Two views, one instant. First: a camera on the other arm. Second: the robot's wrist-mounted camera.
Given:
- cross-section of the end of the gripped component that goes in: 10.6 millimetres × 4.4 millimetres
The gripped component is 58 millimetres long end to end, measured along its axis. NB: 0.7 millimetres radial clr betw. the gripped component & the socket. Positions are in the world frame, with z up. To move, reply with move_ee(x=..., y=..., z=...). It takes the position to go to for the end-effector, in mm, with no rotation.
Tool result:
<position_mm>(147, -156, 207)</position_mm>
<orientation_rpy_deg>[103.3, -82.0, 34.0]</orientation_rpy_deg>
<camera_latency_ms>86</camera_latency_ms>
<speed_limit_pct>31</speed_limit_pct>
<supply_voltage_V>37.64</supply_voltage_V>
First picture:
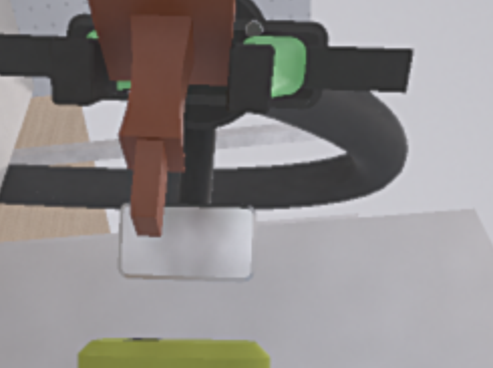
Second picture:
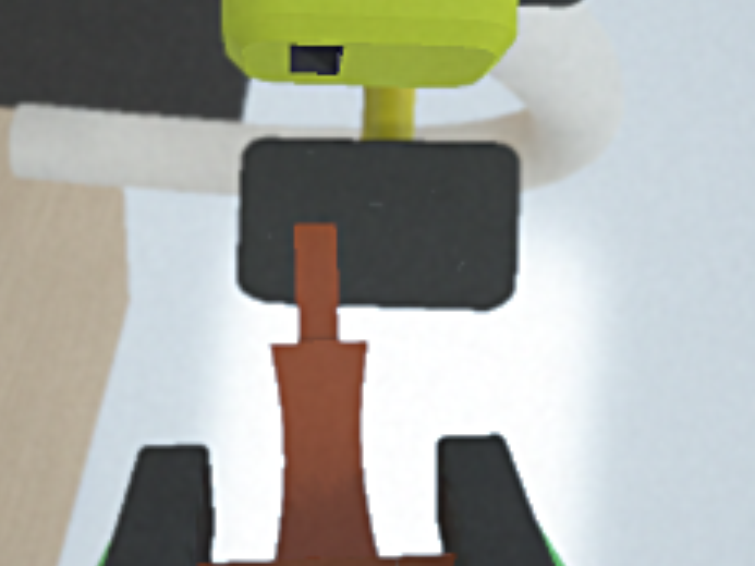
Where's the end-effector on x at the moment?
147 mm
